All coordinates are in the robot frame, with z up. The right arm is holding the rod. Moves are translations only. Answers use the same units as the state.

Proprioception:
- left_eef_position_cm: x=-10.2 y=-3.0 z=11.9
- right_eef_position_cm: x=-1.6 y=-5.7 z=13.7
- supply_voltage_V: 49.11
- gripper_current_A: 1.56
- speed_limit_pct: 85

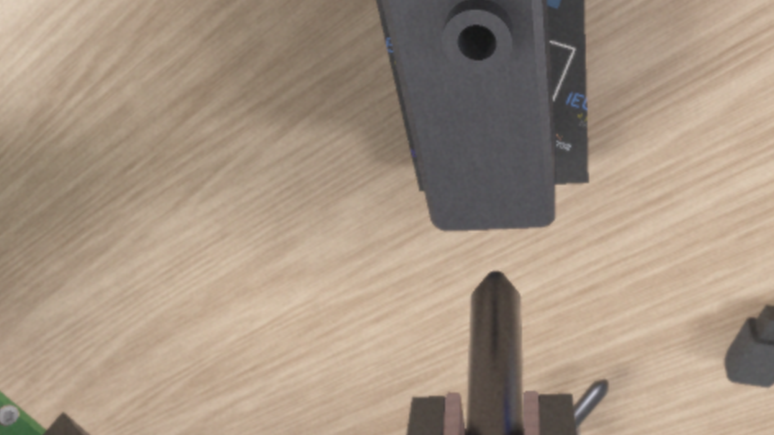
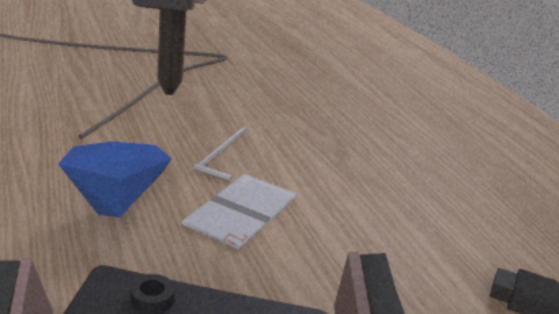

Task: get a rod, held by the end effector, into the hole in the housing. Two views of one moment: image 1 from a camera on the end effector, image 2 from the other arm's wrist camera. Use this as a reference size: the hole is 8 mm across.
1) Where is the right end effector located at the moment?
x=-1.6 y=-5.7 z=13.7
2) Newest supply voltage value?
49.11 V
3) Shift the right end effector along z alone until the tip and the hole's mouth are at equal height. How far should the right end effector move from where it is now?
x=0.0 y=0.0 z=-6.5
